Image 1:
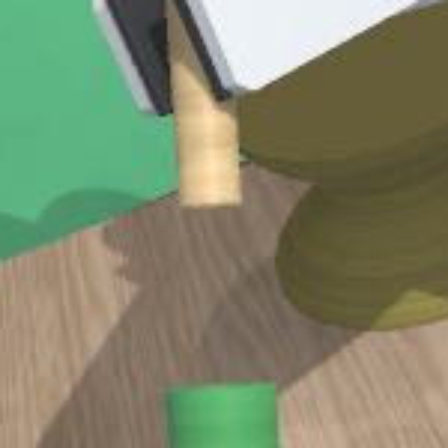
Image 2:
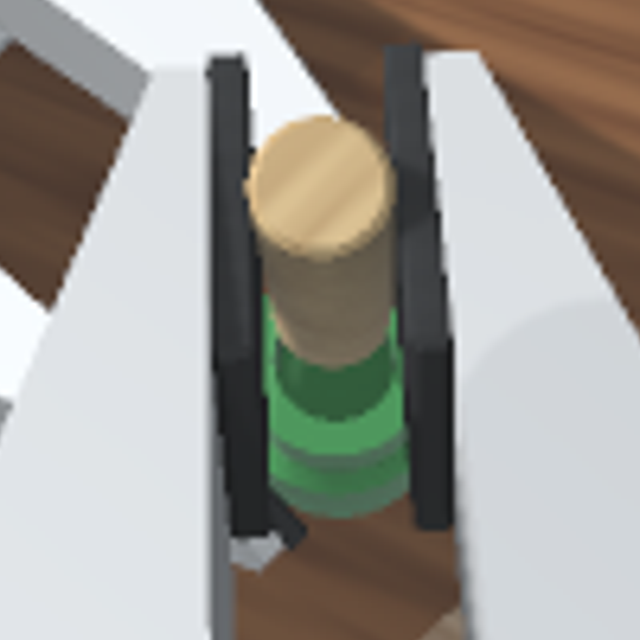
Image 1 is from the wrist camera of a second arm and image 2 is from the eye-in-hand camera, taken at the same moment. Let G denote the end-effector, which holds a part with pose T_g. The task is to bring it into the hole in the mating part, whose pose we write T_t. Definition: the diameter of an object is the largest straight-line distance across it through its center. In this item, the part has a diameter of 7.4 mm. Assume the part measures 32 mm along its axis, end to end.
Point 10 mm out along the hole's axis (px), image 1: [214, 302]
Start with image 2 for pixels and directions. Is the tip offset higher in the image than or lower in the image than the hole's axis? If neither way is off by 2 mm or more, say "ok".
ok
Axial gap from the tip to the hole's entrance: 0.0209 m
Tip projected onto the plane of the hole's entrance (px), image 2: [335, 367]
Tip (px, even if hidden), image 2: [332, 309]
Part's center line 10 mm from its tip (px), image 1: [205, 123]
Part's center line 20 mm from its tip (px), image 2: [325, 238]
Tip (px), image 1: [210, 209]
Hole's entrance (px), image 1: [220, 386]
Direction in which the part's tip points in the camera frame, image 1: [0.07, 0.99, 0.10]
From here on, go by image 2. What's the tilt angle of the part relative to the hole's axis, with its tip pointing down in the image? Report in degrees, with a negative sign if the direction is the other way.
0
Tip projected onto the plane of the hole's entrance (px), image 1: [223, 385]
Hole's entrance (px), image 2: [334, 359]
